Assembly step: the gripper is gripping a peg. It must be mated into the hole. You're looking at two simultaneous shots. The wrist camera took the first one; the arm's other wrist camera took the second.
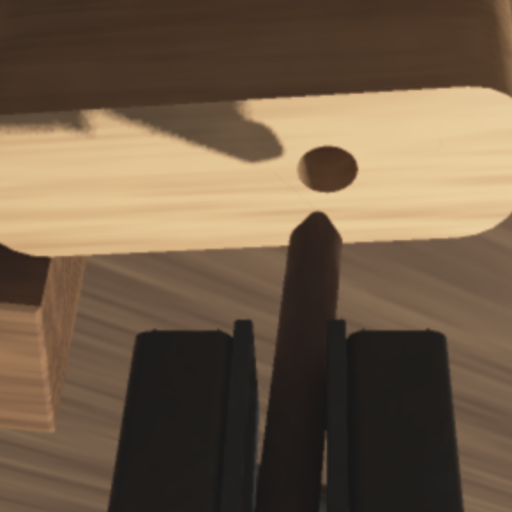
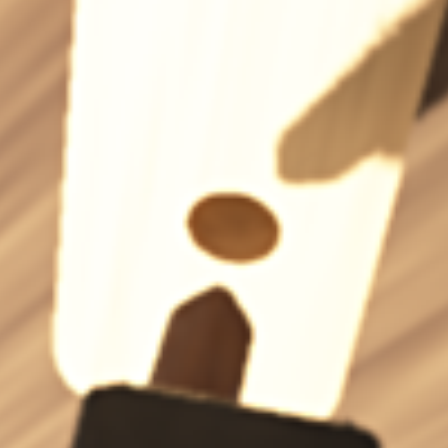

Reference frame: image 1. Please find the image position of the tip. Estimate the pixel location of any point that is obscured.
(318,218)
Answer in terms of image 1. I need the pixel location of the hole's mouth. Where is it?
(327,169)
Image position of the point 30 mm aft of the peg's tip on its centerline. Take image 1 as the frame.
(288,492)
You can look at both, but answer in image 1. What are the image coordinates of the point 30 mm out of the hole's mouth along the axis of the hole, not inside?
(327,420)
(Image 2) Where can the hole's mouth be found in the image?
(233,228)
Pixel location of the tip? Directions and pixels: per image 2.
(219,295)
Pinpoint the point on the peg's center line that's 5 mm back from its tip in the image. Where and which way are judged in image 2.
(204,354)
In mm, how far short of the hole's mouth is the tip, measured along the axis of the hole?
6.9 mm
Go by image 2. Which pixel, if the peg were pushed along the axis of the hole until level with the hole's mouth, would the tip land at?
(238,219)
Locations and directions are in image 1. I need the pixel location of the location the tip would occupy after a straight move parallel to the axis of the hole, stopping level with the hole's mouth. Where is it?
(318,168)
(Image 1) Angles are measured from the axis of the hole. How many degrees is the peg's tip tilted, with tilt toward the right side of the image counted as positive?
4°
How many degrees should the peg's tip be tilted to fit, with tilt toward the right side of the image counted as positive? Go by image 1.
-4°
